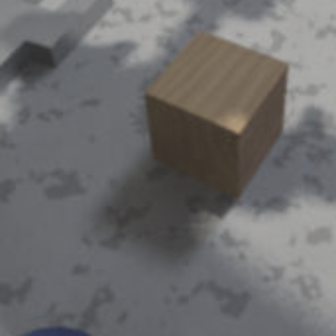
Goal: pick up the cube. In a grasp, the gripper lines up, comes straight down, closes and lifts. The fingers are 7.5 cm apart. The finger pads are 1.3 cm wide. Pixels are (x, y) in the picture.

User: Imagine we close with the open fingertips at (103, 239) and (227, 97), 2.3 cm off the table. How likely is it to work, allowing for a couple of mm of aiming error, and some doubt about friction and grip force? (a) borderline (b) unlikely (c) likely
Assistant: b
